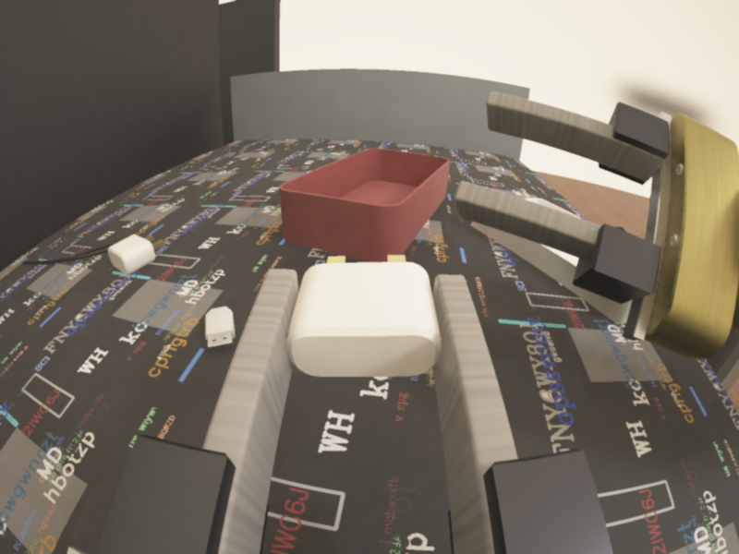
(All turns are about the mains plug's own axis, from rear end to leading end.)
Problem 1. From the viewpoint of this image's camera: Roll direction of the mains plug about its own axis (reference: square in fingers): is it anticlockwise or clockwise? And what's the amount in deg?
4° anticlockwise

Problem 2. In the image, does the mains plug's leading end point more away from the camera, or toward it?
away
